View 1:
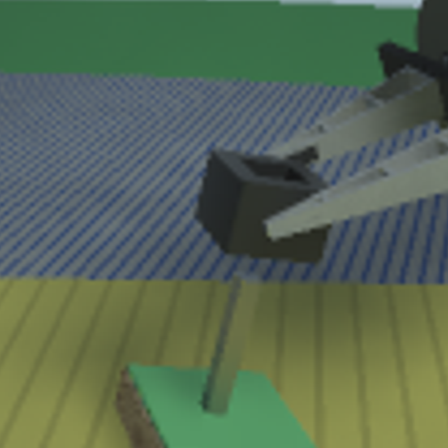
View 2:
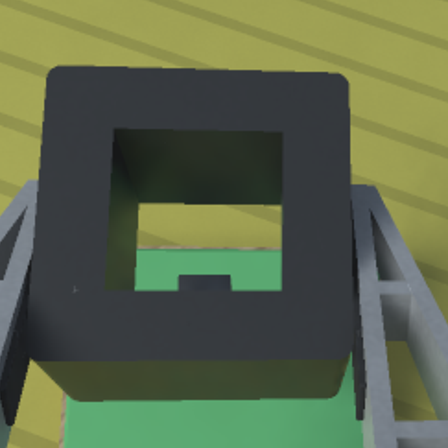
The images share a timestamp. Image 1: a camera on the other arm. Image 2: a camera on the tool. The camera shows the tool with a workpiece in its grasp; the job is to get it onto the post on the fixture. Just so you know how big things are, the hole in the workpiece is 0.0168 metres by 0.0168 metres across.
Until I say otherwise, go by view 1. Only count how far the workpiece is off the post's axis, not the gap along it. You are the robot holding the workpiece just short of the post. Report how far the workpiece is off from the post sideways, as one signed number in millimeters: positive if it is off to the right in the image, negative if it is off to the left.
-0.8 mm
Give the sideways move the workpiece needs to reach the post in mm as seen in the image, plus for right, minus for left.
+0.8 mm
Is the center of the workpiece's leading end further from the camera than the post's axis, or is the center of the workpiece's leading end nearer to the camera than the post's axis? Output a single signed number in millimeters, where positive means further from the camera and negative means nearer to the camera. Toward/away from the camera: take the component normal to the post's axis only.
1.0
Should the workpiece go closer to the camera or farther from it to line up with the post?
Closer
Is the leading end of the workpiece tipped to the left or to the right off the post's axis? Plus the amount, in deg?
0°
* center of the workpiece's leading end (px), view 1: (255, 239)
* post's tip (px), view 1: (248, 277)
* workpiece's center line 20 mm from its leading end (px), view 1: (272, 176)
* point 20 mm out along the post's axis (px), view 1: (265, 215)
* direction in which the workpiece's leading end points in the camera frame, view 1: [-0.24, 0.91, 0.35]
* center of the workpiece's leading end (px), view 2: (209, 271)
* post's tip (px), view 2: (203, 299)
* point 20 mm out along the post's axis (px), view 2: (192, 252)
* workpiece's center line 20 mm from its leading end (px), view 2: (197, 214)
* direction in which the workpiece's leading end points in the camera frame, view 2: [-0.13, 0.31, 0.94]
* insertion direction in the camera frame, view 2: [-0.13, 0.31, 0.94]
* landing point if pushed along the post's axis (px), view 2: (214, 297)
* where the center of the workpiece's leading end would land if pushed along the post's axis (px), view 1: (246, 275)
